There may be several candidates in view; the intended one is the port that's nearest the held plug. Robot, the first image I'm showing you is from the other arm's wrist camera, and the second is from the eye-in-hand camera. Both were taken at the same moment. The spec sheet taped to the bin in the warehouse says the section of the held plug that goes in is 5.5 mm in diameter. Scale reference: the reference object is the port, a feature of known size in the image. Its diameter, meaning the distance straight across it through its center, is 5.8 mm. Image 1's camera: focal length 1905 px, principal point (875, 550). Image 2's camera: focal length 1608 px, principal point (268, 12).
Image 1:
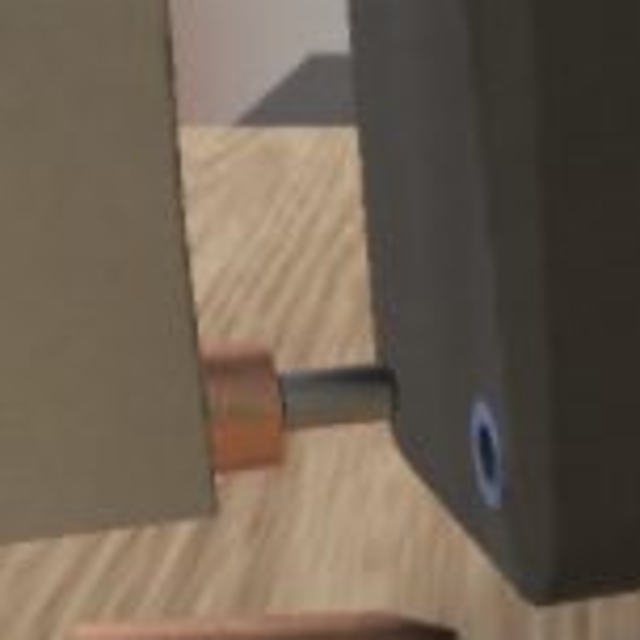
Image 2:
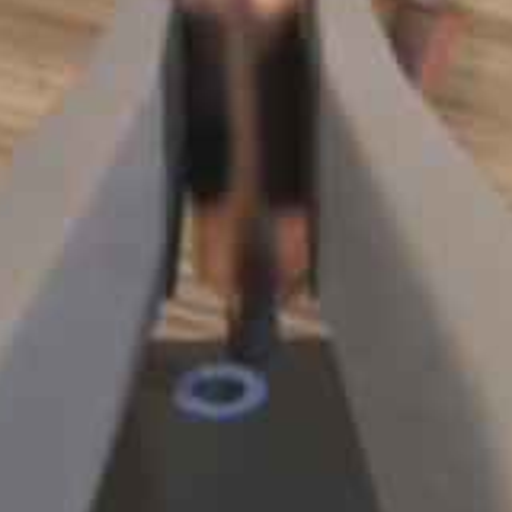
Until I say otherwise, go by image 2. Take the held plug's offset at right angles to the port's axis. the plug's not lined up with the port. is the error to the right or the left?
to the right
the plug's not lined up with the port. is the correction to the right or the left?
to the left
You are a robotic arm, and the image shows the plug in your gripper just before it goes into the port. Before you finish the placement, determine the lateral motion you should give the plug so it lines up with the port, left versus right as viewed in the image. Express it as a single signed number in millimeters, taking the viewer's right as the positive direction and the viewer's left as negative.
-3.8 mm
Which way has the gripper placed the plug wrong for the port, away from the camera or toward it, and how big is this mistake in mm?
Toward the camera, 6.1 mm.
